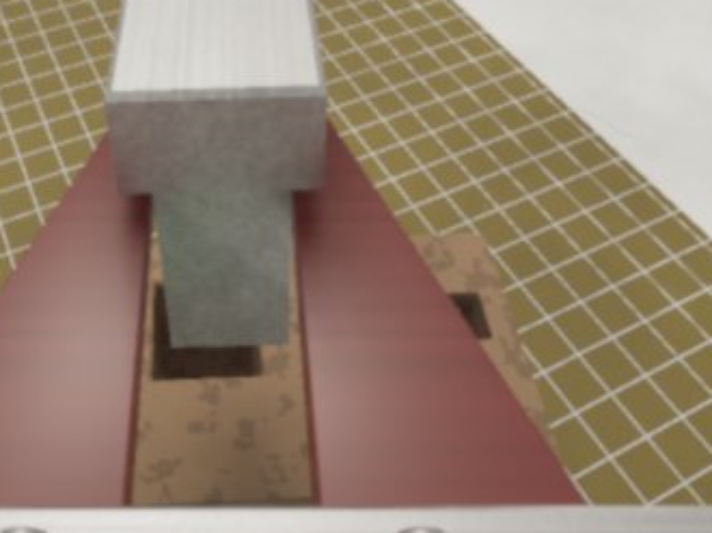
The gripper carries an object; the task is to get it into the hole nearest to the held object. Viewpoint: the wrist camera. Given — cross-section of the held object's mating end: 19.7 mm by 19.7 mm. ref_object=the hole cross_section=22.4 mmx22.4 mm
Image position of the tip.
(229, 297)

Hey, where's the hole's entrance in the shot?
(205, 326)

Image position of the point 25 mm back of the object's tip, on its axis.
(224, 199)

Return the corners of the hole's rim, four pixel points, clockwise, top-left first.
(153, 282), (254, 278), (262, 374), (151, 379)

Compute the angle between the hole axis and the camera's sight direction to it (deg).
30

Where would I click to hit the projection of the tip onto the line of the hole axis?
(203, 246)

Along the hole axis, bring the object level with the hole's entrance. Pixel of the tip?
(228, 375)

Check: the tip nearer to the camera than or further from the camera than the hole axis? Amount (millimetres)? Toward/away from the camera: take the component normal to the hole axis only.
10.8 mm nearer

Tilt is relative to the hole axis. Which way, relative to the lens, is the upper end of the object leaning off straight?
Away from the lens

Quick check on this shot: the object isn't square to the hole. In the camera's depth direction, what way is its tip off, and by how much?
Toward the camera, 5°

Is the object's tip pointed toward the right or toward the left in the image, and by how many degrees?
Toward the right, 2°

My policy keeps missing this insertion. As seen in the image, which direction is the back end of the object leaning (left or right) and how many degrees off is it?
Left, 2 degrees

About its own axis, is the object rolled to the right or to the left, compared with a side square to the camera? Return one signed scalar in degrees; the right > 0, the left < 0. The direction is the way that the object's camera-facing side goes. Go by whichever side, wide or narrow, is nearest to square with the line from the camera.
-2

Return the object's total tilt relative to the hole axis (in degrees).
6
